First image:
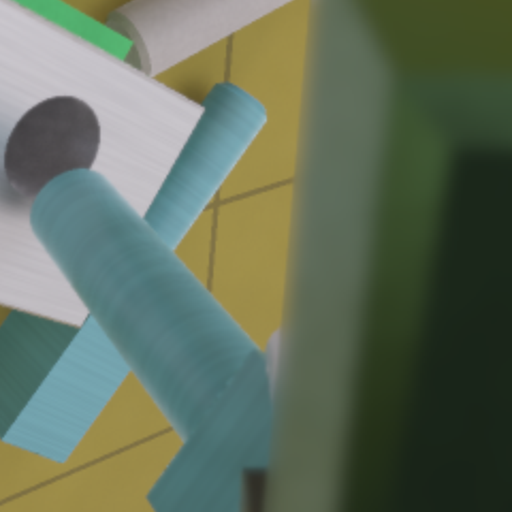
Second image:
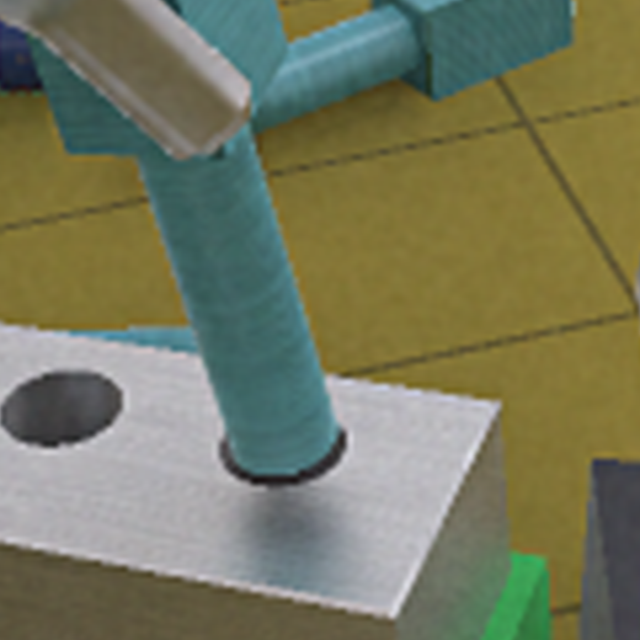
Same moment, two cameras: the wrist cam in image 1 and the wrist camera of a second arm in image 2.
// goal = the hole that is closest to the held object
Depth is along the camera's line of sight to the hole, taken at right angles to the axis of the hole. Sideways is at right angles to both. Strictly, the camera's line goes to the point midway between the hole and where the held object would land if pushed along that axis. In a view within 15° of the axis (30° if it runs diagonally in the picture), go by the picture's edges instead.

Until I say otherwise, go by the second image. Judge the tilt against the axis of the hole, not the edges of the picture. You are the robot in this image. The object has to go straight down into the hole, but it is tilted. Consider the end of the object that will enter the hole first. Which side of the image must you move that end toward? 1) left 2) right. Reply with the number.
1
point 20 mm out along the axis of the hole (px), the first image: [159, 226]
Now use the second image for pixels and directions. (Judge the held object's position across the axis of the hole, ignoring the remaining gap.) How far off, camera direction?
5.2 mm too close to the camera.
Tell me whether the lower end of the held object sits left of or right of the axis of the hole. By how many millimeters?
right, 0.5 mm
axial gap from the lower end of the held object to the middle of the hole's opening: 3.8 mm
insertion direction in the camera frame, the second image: [0.10, 0.87, 0.48]
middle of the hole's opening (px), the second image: [282, 445]
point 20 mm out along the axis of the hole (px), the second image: [262, 272]
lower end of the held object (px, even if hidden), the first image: [68, 204]
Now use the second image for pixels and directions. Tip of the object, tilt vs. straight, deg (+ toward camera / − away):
-4°
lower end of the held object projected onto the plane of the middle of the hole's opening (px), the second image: [291, 478]
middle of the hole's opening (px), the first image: [53, 148]
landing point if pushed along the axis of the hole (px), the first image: [51, 190]
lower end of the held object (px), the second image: [287, 447]
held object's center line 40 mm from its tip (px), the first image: [258, 440]
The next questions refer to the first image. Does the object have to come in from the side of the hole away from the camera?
Yes
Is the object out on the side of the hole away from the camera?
Yes
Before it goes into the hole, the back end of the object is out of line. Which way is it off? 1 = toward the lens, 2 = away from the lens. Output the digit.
1
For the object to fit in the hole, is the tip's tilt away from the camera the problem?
Yes
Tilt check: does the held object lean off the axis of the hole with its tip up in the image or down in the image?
up
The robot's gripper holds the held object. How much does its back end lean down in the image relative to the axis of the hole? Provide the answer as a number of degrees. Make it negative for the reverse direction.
8
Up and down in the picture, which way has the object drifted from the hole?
Down
